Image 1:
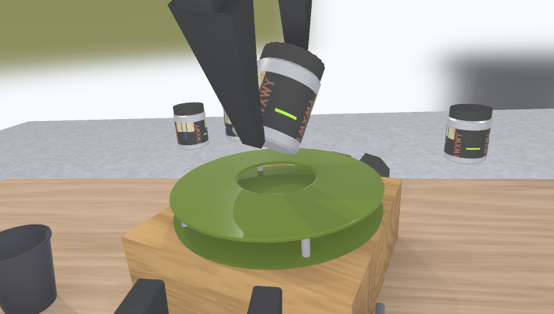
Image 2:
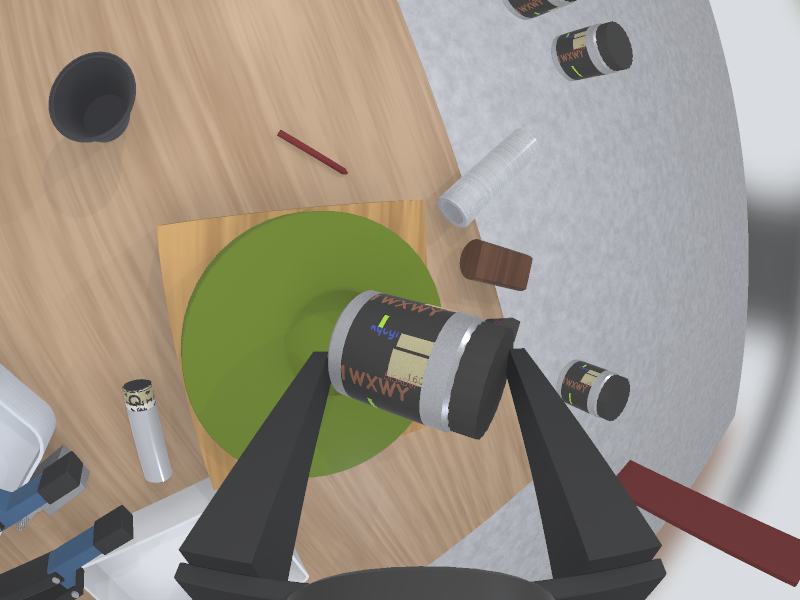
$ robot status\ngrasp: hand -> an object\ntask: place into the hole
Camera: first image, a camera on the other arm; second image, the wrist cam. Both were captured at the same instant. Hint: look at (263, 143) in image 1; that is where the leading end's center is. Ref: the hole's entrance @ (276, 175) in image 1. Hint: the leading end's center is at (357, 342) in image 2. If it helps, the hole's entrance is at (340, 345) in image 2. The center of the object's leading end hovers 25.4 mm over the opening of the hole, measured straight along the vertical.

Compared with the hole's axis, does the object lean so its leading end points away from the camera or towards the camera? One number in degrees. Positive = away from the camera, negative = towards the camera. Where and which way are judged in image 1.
-25
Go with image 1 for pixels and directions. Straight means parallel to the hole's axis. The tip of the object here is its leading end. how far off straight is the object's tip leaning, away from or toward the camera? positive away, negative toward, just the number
-25°
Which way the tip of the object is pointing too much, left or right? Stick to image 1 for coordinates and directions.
It points too much to the left.
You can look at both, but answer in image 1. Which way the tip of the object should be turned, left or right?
It should be turned to the right.
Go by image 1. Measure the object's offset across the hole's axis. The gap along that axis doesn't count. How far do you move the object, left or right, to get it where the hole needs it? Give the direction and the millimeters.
7.9 mm right
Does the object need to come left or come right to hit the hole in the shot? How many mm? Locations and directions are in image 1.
Right, 7.9 mm
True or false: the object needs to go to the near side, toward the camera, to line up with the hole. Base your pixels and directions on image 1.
True
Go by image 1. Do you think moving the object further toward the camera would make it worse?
No
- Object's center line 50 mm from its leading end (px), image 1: (285, 82)
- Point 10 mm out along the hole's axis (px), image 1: (275, 163)
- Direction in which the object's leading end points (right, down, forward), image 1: [-0.33, 0.94, -0.09]
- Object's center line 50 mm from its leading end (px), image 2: (452, 371)
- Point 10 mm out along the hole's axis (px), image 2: (347, 350)
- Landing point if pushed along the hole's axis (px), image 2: (338, 329)
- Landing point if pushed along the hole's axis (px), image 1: (266, 174)
